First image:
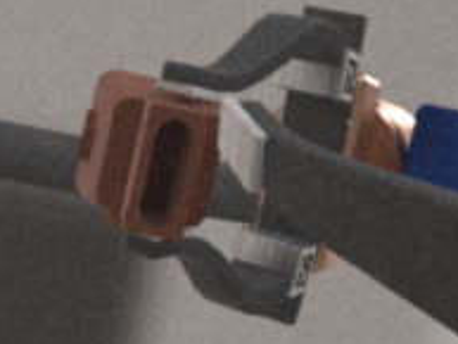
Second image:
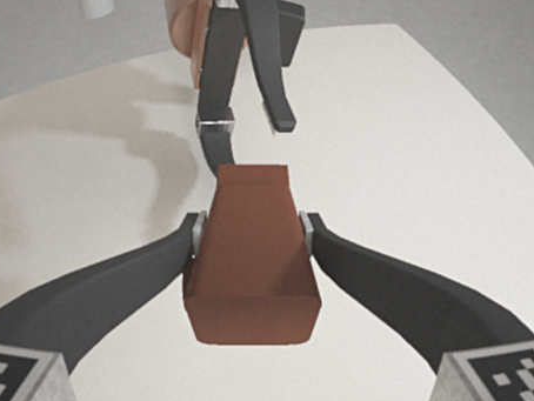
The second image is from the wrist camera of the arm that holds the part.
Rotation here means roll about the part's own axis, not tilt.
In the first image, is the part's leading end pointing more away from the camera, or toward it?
toward
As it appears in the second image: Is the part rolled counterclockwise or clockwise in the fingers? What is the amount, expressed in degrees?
0°
